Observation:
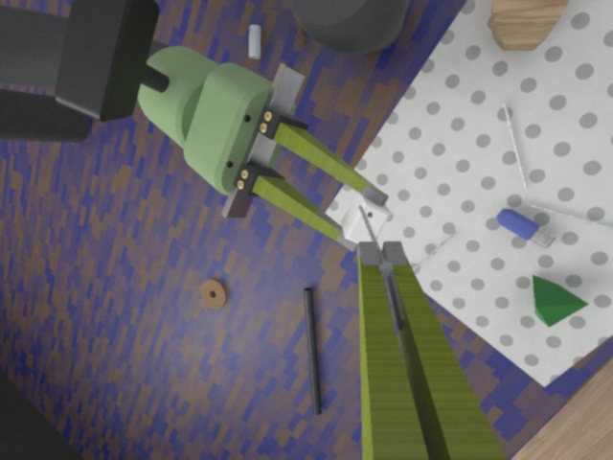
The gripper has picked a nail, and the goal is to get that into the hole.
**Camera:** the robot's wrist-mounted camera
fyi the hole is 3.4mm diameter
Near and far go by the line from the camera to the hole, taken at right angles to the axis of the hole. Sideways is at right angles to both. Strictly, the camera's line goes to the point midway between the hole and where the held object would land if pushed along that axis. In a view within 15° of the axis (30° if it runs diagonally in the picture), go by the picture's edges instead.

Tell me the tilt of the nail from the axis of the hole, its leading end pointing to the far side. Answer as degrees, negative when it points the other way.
0

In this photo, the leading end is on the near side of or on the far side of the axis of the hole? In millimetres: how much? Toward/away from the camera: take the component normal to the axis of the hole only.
8.8 mm to the near side

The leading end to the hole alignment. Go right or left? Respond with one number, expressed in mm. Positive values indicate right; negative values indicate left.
3.2

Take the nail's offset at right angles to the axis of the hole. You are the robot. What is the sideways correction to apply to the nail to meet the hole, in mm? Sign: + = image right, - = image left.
+3.2 mm

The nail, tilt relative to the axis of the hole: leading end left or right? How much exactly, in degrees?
0 degrees

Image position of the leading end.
[359, 205]

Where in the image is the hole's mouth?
[370, 215]

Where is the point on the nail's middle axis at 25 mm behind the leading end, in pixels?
[366, 221]

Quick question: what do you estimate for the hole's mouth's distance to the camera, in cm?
20.5 cm

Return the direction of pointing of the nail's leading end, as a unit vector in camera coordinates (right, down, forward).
[0.01, -0.37, 0.93]

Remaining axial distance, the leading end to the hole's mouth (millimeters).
2.5 mm

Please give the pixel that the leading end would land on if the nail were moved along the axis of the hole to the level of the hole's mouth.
[359, 203]

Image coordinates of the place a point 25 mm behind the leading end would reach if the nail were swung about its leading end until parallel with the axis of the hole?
[366, 221]
